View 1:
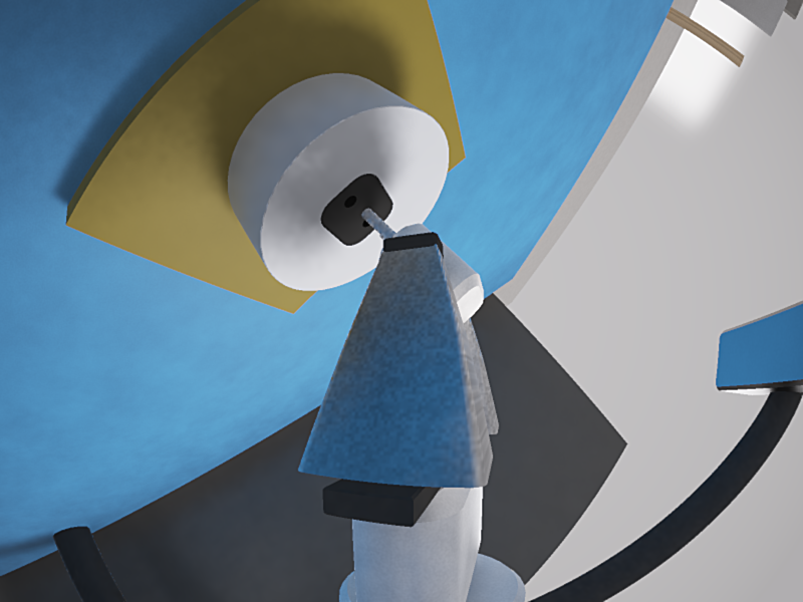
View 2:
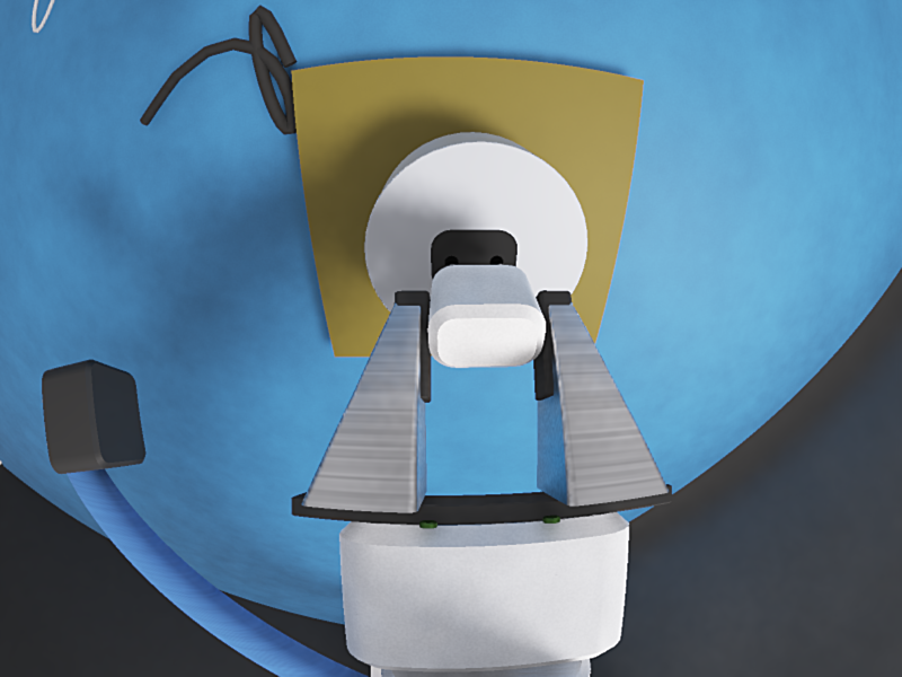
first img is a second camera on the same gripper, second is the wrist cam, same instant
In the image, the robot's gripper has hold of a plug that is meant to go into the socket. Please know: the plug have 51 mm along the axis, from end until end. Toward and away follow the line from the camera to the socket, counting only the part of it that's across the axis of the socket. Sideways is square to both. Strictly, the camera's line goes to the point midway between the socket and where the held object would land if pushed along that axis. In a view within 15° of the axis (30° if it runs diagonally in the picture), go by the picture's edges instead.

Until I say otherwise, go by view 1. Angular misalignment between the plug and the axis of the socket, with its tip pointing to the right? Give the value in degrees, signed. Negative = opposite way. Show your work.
Tip at (374, 223)
50 mm back along its center line: (462, 308)
If it were straight, that would be at (459, 312)
The difference has a component of 5.0 px to the right
At about 2.89 px/mm, that's 5.0 / 2.89 = 1.7 mm
Its tail end leans asin(1.7 / 50) = 2° that way, so its tip points to the left
Final answer: -2
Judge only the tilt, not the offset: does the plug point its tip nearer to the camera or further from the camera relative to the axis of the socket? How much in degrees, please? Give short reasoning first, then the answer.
Tip at (374, 223)
50 mm back along its center line: (462, 308)
If it were straight, that would be at (459, 312)
The difference has a component of 0.9 px nearer to the camera
At about 0.63 px/mm, that's 0.9 / 0.63 = 1.4 mm
Its tail end leans asin(1.4 / 50) = 2° that way, so its tip points further from the camera
Final answer: further, 2 degrees
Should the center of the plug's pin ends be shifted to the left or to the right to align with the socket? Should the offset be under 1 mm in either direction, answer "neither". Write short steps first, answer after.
Tip at (374, 223), socket at (359, 212)
Gap along the axis ≈ 9.1 mm
Pushed straight in, it lands at (362, 210)
Its miss has a component of 3.2 px to the right
Scale that way ≈ 2.4 px/mm
Offset = 3.2 / 2.4 = 1.3 mm
Final answer: left
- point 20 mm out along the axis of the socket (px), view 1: (388, 242)
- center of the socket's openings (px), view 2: (474, 261)
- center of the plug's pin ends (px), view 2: (476, 268)
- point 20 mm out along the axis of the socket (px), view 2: (478, 284)
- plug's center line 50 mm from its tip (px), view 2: (487, 340)
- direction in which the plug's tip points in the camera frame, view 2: [-0.01, -0.57, 0.82]
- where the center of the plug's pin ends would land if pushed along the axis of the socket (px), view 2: (474, 259)
